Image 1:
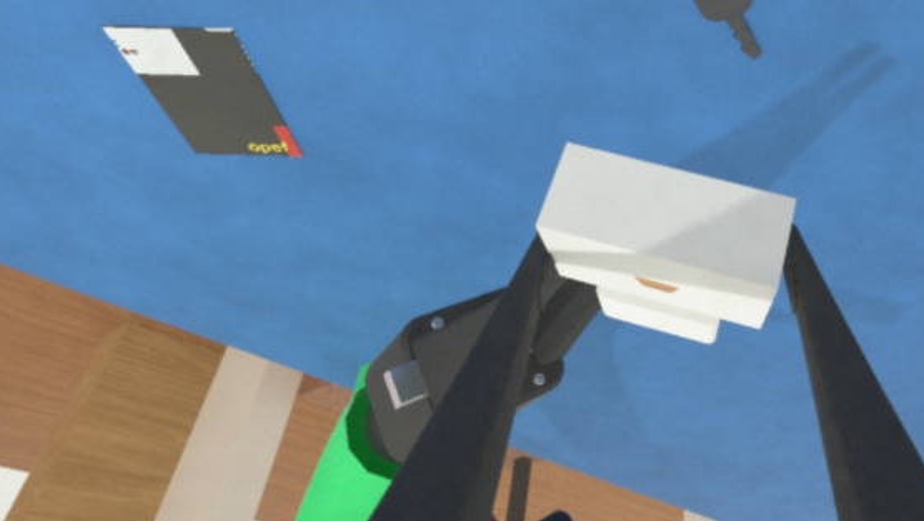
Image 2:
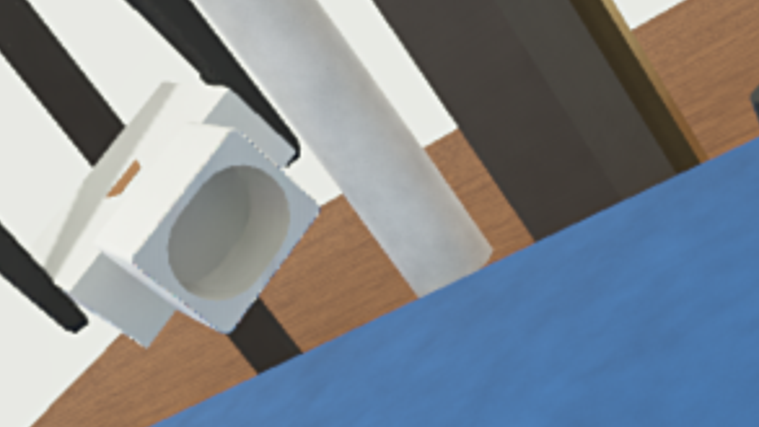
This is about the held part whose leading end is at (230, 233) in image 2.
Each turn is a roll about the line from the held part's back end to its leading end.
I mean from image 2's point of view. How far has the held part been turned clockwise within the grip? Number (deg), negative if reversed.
-15.0

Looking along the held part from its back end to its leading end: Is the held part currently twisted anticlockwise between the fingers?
no
